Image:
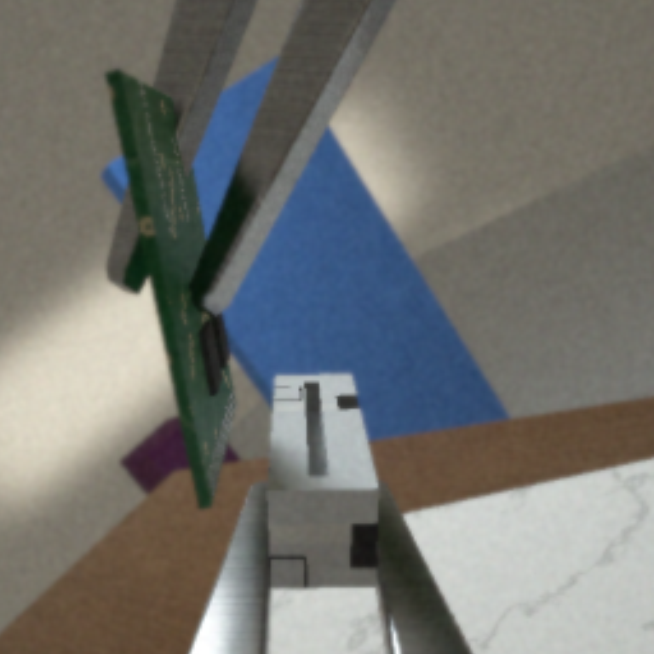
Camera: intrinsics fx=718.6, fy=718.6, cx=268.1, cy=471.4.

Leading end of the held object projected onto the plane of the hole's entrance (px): (221, 458)
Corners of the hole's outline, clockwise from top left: (304, 381), (319, 381), (329, 476), (308, 476)
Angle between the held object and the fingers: 38°
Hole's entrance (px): (314, 421)
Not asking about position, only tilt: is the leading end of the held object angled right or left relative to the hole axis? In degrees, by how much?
7° right
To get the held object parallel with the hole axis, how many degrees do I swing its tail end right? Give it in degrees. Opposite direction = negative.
+7
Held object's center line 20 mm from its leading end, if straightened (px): (211, 316)
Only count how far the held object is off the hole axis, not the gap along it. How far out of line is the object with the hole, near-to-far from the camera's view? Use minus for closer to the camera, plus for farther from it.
-14 mm
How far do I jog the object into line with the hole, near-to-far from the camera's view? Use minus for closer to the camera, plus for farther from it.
+14 mm
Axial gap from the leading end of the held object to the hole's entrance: 1 mm
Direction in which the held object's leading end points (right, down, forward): [0.16, 0.91, 0.38]
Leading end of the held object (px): (221, 449)
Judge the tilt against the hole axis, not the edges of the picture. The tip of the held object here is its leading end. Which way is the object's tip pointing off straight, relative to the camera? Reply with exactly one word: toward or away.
toward
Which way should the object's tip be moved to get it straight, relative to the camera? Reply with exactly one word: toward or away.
away
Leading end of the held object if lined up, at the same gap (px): (314, 413)
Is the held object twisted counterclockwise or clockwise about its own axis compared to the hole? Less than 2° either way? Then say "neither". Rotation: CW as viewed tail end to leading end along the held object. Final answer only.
neither
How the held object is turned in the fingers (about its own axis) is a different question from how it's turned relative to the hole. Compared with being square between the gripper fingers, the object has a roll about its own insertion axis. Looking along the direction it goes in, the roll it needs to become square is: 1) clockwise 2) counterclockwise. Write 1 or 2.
1
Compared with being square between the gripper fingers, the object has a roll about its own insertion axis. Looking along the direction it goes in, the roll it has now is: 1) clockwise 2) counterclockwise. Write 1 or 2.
2
